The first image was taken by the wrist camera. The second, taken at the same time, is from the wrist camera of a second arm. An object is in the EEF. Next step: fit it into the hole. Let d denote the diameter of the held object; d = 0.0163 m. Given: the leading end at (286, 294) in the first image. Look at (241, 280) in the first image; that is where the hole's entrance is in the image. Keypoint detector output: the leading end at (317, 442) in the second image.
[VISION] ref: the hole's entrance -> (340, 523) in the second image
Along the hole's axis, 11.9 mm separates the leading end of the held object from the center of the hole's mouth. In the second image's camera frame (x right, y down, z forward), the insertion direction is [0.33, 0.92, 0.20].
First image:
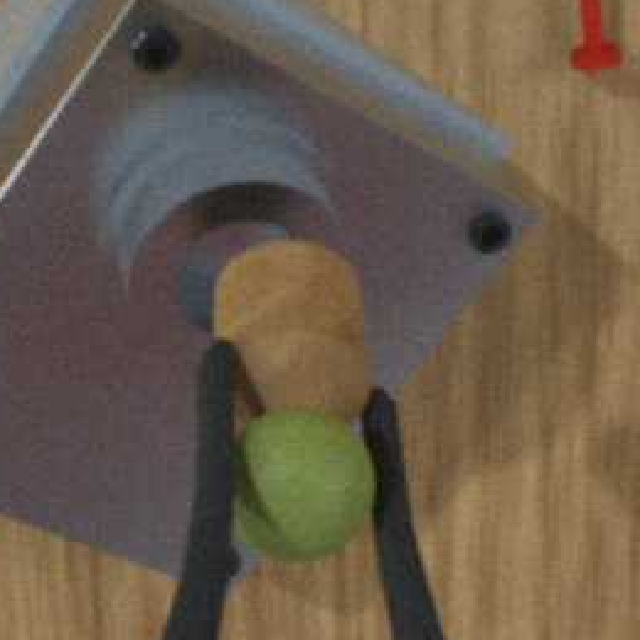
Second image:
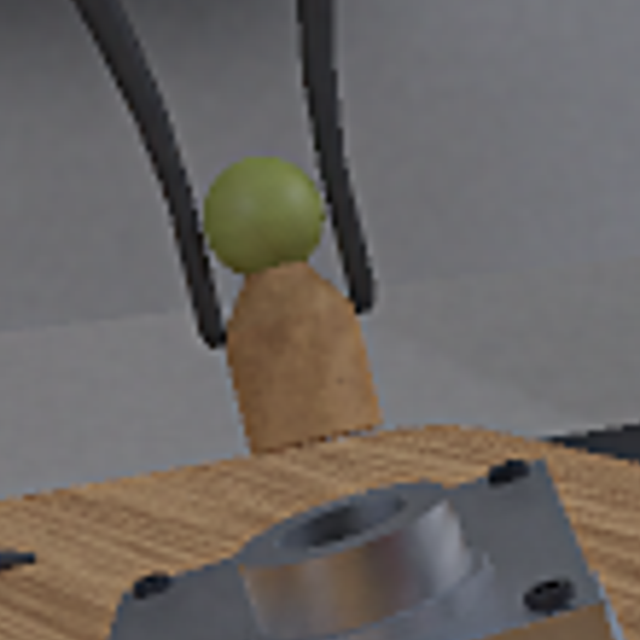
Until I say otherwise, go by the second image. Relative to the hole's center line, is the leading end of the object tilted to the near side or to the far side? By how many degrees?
near side, 11 degrees
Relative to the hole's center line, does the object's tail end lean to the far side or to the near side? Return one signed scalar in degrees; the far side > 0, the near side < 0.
11
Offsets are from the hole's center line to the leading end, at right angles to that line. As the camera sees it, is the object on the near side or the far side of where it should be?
the near side
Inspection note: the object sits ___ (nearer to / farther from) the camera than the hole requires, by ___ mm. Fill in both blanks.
Nearer to, 6.3 mm
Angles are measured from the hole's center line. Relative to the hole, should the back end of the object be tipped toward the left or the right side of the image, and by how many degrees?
Toward the left side, 5 degrees
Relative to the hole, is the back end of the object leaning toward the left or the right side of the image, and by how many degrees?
Toward the right side, 5 degrees
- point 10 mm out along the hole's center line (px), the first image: (258, 328)
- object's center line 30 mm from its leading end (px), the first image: (299, 503)
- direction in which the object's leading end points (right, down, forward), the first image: [-0.05, -0.58, 0.81]
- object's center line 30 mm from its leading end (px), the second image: (258, 197)
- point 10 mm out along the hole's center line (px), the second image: (315, 448)
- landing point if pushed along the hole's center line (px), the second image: (348, 533)
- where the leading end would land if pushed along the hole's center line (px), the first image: (265, 238)
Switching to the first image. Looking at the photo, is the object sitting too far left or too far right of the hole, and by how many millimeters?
Too far right, 4.3 mm
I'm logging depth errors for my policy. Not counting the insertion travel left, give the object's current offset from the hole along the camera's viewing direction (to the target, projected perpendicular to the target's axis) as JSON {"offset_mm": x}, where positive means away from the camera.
{"offset_mm": -4.6}
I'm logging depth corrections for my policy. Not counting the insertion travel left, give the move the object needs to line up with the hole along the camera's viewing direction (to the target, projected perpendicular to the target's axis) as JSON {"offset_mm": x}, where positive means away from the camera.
{"offset_mm": 4.6}
